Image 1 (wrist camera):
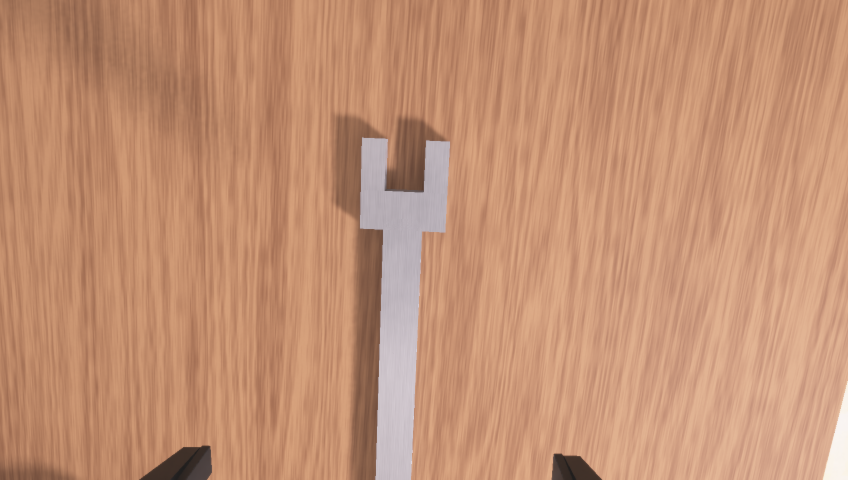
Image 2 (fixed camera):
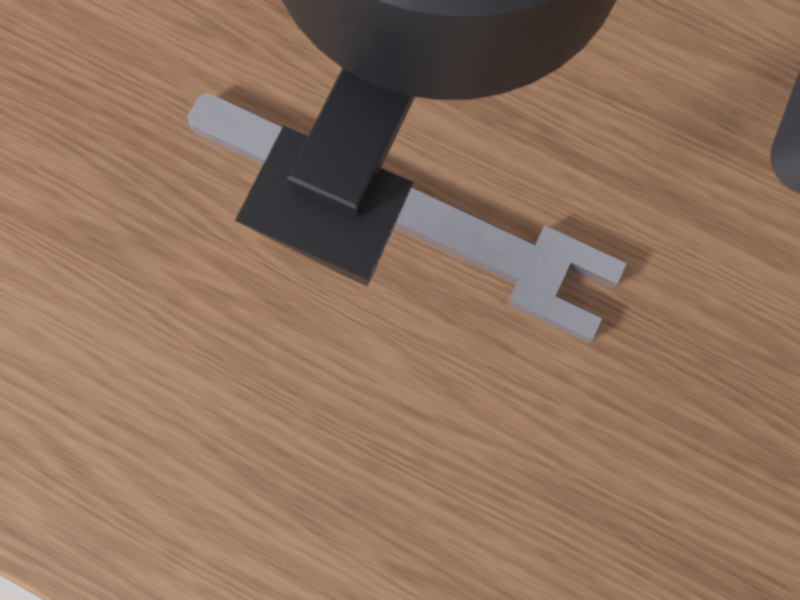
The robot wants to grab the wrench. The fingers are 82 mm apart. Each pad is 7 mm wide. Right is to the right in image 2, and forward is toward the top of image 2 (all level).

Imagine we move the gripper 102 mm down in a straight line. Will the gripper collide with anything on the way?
Yes
